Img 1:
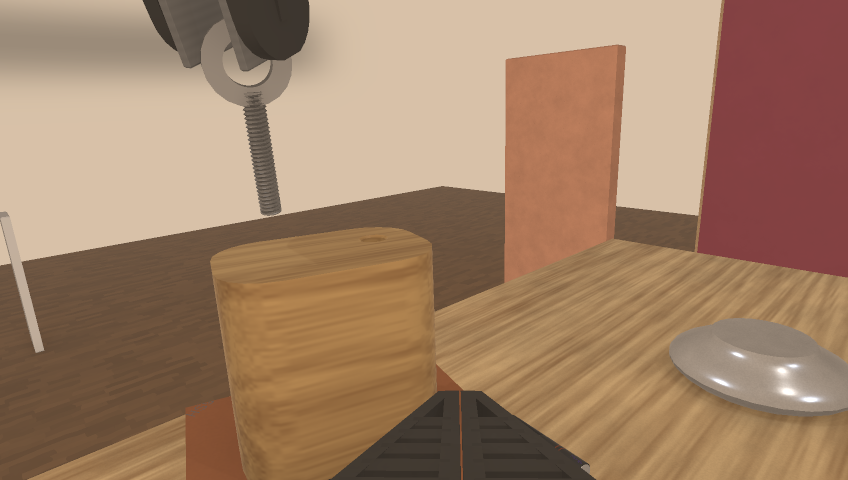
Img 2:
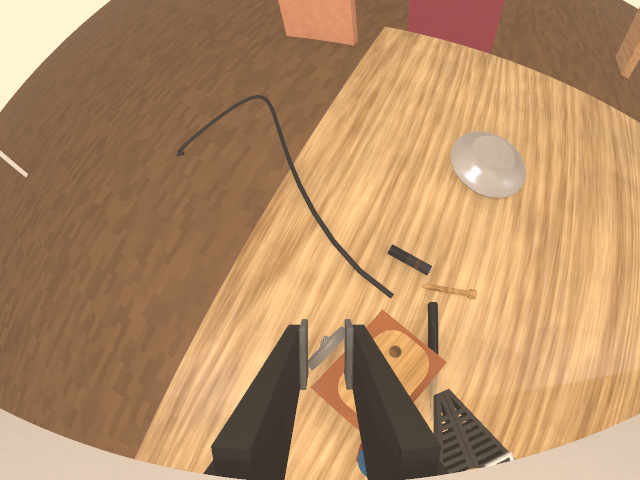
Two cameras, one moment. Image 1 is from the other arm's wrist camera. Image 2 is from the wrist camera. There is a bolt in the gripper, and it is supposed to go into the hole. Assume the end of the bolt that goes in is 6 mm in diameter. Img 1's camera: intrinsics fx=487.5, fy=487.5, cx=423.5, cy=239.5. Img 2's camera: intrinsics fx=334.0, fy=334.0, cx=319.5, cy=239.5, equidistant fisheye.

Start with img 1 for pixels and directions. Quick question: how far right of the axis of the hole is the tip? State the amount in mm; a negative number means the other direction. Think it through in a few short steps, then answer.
Tip at (271, 211), hole at (373, 238)
Gap along the axis ≈ 4.0 mm
Pushed straight in, it lands at (272, 225)
Its miss has a component of 98.2 px left
Scale that way ≈ 3.84 px/mm
Offset = 98.2 / 3.84 = 25.6 mm
Answer: -25.6

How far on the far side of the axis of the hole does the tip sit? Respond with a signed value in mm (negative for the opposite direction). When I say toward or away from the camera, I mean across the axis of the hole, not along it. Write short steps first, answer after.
Tip at (271, 211), hole at (373, 238)
Gap along the axis ≈ 4.0 mm
Pushed straight in, it lands at (272, 225)
Its miss has a component of 21.2 px away from the camera
Scale that way ≈ 0.84 px/mm
Offset = 21.2 / 0.84 = 25.2 mm
Answer: 25.2

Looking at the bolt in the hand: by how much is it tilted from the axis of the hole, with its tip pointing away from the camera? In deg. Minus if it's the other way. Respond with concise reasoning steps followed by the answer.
If it were straight, the bolt would be seen about 80° from end-on
It's seen about 68° from end-on
Its rear end leans 80 - 68 = 12° toward the camera, so its tip points away from the camera
Answer: 12
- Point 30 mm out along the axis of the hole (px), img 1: (365, 113)
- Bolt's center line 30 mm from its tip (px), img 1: (254, 104)
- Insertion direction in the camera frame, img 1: [0.04, 0.97, 0.25]
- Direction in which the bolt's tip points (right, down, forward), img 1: [0.01, 0.89, 0.45]
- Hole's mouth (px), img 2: (395, 351)
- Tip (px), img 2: (326, 340)
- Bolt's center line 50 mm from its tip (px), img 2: (326, 350)
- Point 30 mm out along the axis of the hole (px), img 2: (401, 346)
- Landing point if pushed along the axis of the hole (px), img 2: (327, 341)
